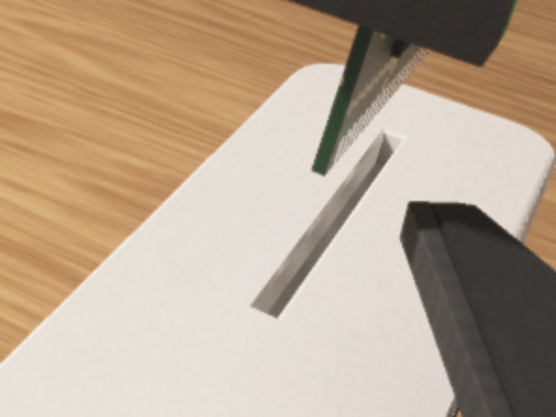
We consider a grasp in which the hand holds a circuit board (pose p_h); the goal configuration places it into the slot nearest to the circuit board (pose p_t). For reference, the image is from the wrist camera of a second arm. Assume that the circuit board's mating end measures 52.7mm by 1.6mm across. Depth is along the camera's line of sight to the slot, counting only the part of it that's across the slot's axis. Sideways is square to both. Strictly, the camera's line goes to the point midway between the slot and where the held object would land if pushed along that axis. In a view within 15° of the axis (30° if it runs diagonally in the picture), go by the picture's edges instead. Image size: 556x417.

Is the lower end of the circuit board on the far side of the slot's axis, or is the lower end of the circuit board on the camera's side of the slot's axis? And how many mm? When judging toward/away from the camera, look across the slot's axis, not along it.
4.6 mm to the camera's side
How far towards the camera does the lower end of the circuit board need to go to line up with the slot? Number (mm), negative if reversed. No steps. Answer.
-4.6
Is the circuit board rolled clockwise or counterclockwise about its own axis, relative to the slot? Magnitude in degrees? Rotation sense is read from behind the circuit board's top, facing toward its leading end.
1° clockwise
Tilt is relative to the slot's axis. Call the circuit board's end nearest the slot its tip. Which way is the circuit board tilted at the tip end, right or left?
Left
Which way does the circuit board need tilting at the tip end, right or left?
Right
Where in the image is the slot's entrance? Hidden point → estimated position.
(339, 210)
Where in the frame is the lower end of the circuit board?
(392, 86)
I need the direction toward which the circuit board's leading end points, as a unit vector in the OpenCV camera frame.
[-0.16, 0.83, 0.53]
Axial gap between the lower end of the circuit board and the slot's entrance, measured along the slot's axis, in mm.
21.9 mm
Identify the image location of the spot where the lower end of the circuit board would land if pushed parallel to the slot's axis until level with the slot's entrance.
(348, 231)
